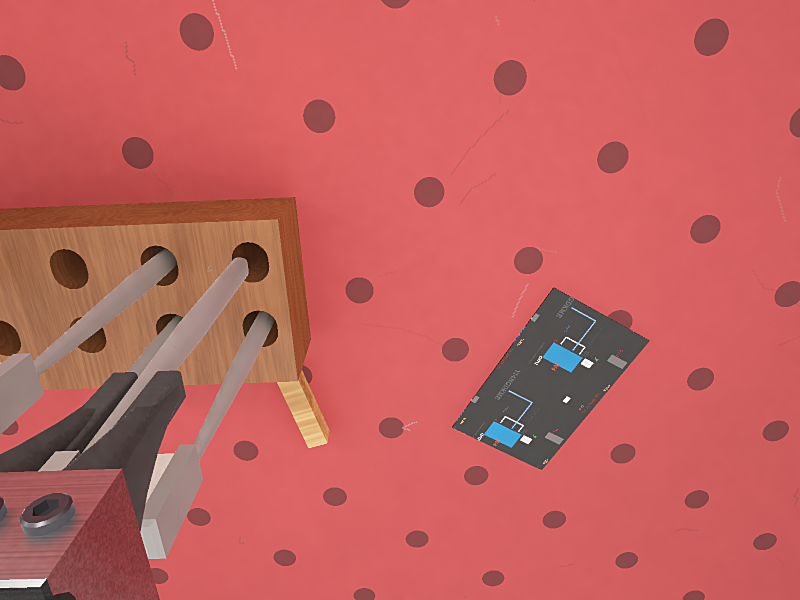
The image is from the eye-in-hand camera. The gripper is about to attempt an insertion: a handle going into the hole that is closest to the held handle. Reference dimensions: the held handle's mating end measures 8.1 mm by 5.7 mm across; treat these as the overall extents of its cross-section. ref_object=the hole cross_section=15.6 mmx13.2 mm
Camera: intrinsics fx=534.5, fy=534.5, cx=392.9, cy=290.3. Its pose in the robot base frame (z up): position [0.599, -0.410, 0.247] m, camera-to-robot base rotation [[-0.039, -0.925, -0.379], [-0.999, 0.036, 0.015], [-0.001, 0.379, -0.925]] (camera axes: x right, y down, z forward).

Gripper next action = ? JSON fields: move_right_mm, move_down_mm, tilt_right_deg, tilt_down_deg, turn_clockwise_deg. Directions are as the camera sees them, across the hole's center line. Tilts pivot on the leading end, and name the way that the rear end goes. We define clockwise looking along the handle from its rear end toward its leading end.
{"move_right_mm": 2.8, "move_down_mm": -0.6, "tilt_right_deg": 0, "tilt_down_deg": 0, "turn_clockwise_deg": 0}

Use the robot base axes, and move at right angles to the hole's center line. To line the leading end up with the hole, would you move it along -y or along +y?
-y

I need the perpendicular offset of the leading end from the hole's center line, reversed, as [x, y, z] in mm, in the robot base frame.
[0.5, -2.8, 0.0]

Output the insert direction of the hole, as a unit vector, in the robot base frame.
[0.00, 0.00, -1.00]

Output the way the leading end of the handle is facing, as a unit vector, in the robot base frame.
[0.00, 0.00, -1.00]

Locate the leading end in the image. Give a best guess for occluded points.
[243, 264]

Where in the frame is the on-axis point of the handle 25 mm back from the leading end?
[222, 290]

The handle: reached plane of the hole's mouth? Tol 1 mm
yes

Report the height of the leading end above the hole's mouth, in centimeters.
0.0

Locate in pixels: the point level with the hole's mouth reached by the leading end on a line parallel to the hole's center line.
[243, 264]
